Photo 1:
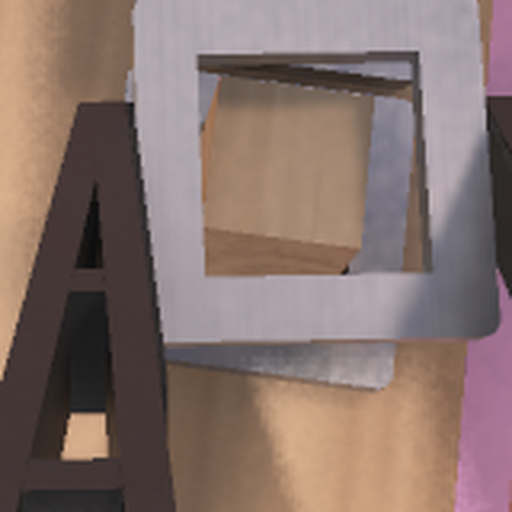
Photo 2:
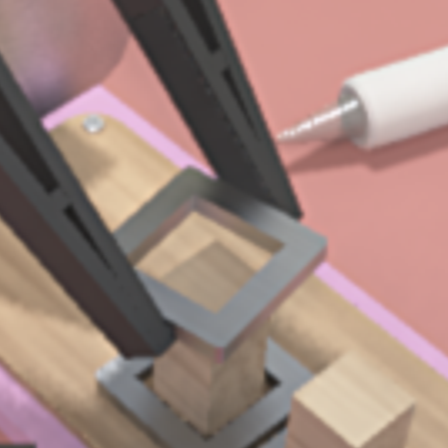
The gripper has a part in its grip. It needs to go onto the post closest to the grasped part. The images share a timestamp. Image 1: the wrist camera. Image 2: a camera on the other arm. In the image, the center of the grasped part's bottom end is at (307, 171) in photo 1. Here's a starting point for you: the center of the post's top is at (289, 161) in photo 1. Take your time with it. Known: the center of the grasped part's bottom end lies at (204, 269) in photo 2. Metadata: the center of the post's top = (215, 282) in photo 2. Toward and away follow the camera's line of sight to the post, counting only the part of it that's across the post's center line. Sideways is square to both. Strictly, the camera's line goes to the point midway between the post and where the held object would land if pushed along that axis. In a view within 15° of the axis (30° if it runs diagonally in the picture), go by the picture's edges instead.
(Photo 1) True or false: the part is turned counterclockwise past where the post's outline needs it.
True
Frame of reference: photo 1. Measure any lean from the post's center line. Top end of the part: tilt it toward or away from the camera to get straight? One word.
away
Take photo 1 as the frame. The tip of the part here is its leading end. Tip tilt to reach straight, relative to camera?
2° toward the camera.
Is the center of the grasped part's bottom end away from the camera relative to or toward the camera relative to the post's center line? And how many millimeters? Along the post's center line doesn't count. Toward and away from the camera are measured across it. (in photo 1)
0.9 mm toward
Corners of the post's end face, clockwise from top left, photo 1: (220, 75), (375, 96), (360, 248), (202, 227)
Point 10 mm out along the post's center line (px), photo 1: (304, 132)
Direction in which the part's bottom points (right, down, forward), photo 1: [-0.01, 0.24, 0.97]
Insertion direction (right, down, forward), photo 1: [-0.01, 0.29, 0.96]
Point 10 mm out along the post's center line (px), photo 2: (218, 240)
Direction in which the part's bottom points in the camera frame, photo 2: [0.03, 0.63, 0.78]
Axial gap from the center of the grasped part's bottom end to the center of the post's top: 3.0 mm
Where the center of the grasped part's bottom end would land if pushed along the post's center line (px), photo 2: (203, 281)
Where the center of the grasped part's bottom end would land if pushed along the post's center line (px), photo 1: (302, 179)
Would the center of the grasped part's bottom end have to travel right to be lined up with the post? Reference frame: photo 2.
Yes
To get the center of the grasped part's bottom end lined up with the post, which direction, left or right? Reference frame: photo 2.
Right
